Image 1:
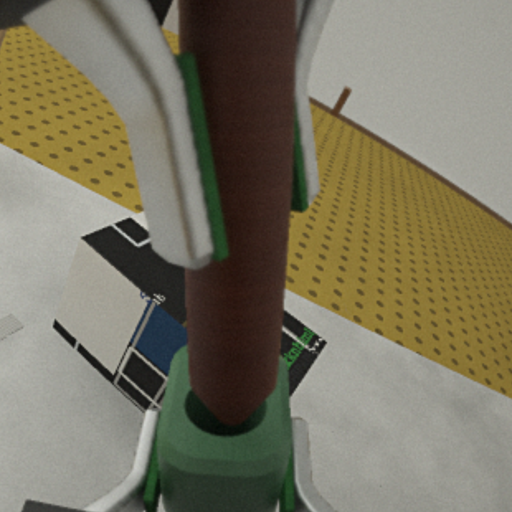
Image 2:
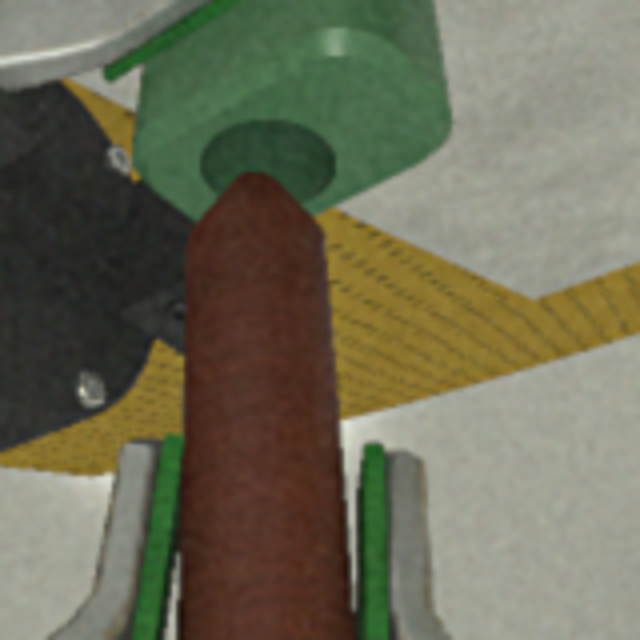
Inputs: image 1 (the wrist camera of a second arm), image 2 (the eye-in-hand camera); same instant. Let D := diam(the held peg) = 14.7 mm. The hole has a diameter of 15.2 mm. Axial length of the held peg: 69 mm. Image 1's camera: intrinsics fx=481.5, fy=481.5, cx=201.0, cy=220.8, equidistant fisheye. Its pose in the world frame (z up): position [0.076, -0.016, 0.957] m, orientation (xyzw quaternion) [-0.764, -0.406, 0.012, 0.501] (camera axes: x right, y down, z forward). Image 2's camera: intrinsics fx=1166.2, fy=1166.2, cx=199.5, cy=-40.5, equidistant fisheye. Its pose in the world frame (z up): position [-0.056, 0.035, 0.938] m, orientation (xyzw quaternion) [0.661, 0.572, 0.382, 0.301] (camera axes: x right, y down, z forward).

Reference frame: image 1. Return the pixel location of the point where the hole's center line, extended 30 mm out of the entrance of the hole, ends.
[234, 267]

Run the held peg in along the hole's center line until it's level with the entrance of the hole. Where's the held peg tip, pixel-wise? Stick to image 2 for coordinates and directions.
[254, 183]

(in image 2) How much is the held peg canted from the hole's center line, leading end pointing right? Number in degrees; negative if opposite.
-2

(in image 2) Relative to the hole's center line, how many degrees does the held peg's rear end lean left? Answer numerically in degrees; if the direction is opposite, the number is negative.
-2

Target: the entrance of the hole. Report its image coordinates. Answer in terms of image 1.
[225, 404]

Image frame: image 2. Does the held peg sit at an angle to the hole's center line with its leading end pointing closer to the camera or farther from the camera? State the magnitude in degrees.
4° farther

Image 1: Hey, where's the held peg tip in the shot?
[231, 414]

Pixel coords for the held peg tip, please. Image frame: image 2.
[254, 188]

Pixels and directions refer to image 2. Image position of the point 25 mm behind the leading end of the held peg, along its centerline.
[259, 368]

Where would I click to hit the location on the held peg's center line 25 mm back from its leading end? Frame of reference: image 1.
[235, 295]

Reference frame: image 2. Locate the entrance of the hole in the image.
[268, 166]

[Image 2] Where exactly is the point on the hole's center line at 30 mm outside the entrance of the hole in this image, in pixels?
[264, 402]

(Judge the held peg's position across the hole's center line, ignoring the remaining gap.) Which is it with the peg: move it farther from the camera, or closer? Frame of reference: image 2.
Move it closer to the camera, 2.8 mm.

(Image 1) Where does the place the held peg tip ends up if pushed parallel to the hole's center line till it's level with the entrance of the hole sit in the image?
[231, 417]
